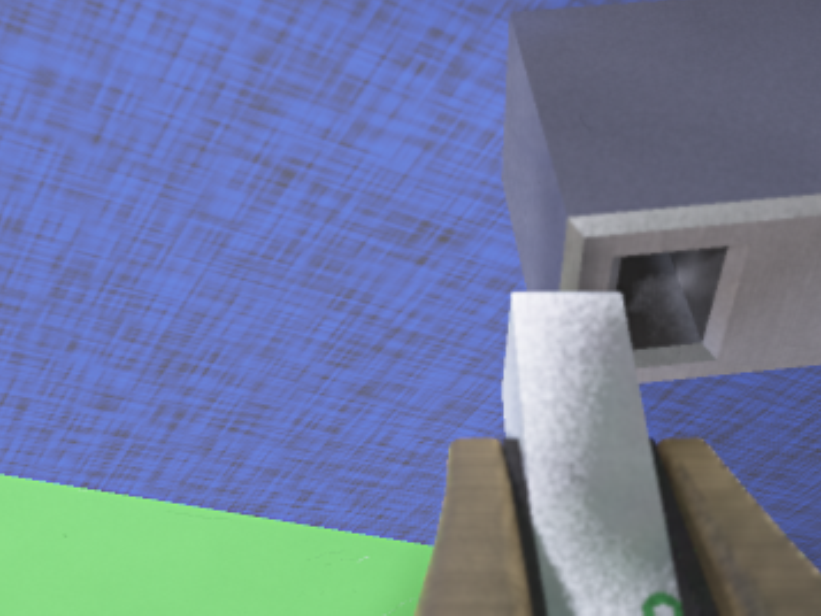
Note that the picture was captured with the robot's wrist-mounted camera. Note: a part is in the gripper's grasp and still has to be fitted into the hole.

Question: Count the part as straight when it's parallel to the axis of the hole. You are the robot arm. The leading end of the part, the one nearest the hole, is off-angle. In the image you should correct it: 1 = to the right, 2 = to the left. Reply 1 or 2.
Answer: 2
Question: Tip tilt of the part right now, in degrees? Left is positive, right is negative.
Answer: -6°
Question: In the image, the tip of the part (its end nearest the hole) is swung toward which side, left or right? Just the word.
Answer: right
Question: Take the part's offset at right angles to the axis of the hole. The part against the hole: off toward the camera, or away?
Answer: toward the camera
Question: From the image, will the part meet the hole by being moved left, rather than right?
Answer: No
